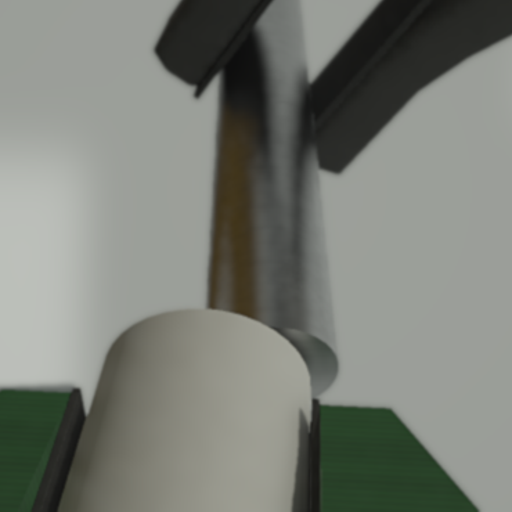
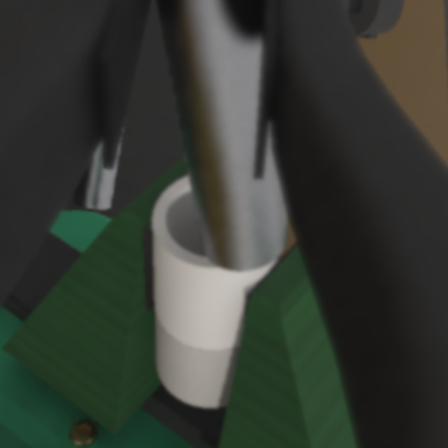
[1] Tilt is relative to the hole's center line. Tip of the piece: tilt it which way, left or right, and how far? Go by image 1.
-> 5° to the left
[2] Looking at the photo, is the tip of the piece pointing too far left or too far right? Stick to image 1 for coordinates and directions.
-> It's pointing too far right.
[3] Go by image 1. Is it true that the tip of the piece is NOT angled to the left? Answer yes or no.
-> yes
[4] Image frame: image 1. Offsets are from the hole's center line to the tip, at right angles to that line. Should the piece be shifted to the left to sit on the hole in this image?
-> Yes
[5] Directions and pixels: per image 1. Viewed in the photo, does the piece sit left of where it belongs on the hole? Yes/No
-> No
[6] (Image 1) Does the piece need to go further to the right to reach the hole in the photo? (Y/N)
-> N
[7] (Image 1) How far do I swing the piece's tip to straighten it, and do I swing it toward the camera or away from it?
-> 6°, toward the camera
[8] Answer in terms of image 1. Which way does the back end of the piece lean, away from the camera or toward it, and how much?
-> Toward the camera, 6 degrees.
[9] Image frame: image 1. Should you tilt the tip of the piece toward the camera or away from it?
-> toward
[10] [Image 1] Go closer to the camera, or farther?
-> Farther.
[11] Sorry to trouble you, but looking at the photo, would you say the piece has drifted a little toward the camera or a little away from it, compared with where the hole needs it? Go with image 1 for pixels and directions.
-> toward
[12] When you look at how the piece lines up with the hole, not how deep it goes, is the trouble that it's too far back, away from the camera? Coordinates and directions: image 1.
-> No
